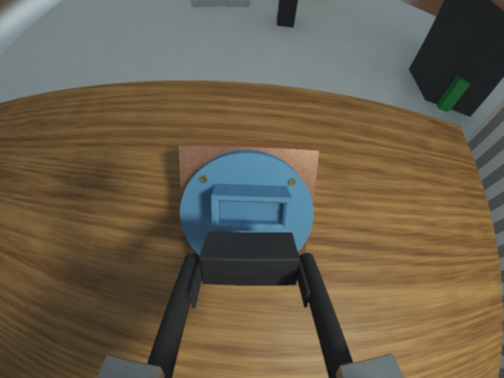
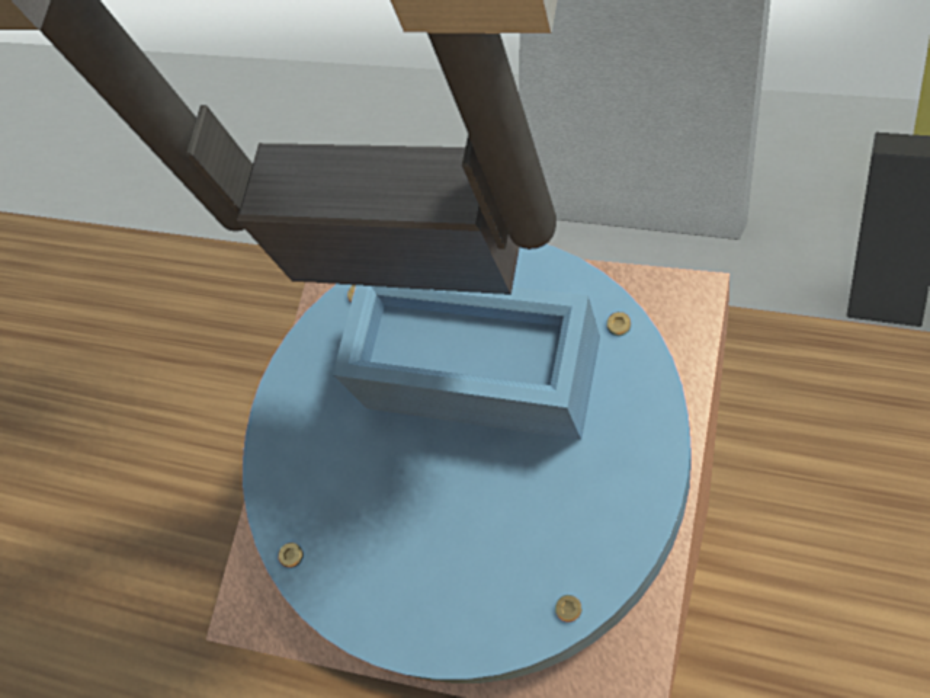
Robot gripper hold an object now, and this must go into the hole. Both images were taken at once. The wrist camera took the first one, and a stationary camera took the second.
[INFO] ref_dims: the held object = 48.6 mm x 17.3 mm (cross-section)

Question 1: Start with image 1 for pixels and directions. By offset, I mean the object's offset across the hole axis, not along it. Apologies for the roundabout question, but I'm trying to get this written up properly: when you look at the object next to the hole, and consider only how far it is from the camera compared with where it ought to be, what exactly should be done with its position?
Move it farther from the camera
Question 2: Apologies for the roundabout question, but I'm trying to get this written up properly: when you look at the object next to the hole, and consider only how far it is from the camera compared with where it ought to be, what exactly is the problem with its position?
It's too close to the camera
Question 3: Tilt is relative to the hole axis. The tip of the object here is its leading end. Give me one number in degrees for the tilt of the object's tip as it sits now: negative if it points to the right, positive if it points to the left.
-1.5°
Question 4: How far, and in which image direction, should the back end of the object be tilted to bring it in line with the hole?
1.5° to the right
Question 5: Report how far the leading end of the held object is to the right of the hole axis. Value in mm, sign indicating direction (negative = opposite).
-0.9
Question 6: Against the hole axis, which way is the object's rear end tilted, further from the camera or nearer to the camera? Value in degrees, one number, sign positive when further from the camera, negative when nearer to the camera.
-1.3
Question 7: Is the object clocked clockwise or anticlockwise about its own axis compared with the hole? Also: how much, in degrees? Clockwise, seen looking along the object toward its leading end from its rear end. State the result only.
anticlockwise, 2.2°
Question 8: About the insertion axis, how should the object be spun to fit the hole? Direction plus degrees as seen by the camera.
CW 2.2°
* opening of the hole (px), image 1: (251, 214)
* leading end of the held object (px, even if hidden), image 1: (250, 244)
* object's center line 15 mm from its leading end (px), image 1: (249, 258)
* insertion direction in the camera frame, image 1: [-0.01, -0.33, 0.94]
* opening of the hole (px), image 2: (458, 335)
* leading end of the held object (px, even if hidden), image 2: (407, 252)
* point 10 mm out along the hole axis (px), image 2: (449, 320)
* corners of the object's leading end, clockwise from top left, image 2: (314, 216), (520, 225), (508, 292), (298, 279)
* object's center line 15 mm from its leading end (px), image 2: (385, 218)
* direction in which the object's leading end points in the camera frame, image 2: [0.24, 0.38, 0.89]
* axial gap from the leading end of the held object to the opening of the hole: 44.4 mm
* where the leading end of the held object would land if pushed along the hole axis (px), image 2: (455, 330)
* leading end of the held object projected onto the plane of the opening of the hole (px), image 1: (249, 213)
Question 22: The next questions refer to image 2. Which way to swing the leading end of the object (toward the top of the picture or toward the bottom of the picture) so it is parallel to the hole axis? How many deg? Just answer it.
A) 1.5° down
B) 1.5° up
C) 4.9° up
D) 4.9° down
B
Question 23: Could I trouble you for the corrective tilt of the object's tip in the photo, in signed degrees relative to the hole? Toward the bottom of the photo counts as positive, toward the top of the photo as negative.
-1.5°
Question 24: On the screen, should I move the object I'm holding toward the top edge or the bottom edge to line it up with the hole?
bottom
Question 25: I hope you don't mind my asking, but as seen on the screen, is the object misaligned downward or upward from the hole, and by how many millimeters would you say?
Upward, 1.4 mm
